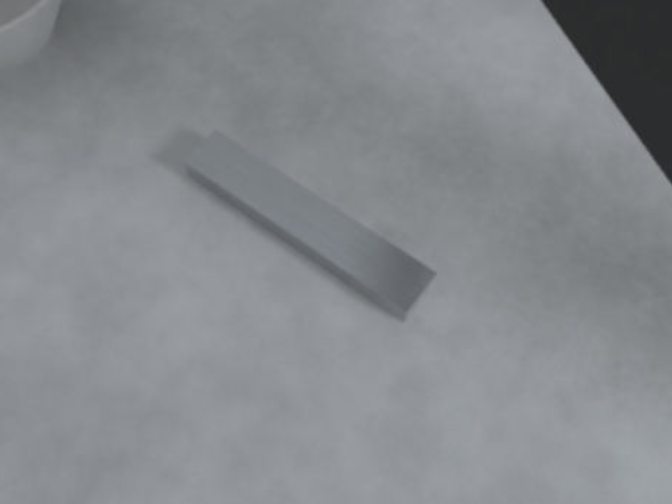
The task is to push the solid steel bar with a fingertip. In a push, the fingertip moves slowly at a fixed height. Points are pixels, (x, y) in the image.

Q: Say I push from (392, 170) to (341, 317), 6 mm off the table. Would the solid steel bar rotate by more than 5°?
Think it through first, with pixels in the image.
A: In the image, it goes mostly down.
The center of mass is at (305, 221).
The push's line passes right of the center of mass.
Pushing down, right of the center of mass, turns it clockwise.
Answer: Yes
